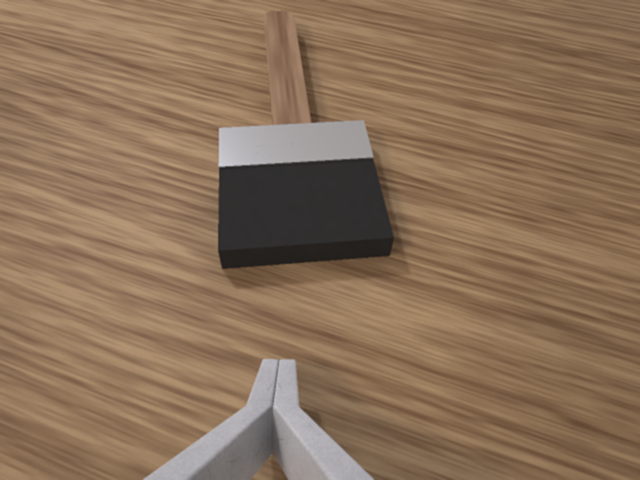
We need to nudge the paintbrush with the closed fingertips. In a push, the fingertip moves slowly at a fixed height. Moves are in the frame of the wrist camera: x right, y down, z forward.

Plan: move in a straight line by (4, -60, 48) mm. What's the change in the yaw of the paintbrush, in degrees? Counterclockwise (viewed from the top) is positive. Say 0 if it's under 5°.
0

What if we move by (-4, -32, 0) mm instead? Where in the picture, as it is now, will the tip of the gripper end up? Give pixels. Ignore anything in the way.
(267, 284)

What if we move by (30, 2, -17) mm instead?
(377, 406)
